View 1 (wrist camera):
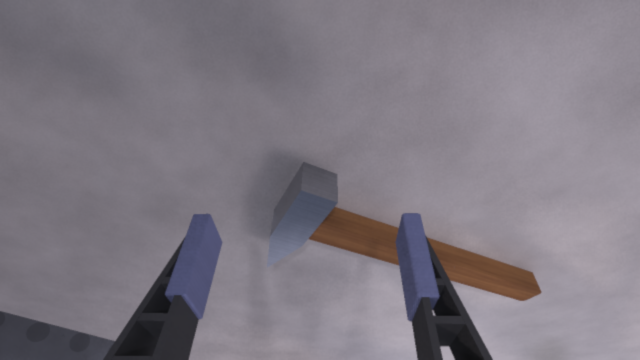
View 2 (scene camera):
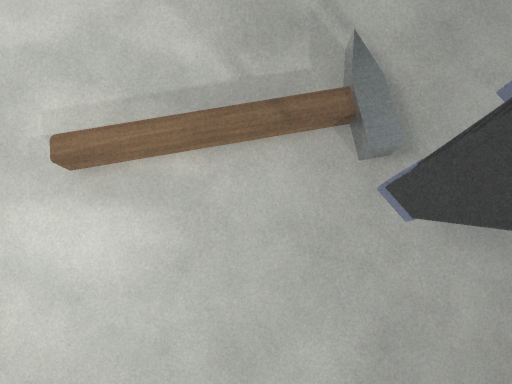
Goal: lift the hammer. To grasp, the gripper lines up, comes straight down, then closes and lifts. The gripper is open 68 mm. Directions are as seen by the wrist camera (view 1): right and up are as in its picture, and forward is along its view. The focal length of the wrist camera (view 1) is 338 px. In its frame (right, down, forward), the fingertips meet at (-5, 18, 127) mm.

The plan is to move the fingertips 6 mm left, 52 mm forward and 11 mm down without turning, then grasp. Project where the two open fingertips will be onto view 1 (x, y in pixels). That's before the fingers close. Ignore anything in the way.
(236, 235) and (364, 235)

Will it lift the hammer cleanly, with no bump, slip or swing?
No.

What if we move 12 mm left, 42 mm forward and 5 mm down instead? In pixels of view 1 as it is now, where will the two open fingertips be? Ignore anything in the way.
(219, 226) and (355, 226)

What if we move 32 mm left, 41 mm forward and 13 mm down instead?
(179, 243) and (314, 243)

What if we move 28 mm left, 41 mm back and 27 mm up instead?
(62, 145) and (325, 142)

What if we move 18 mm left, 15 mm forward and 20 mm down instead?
(184, 270) and (345, 270)
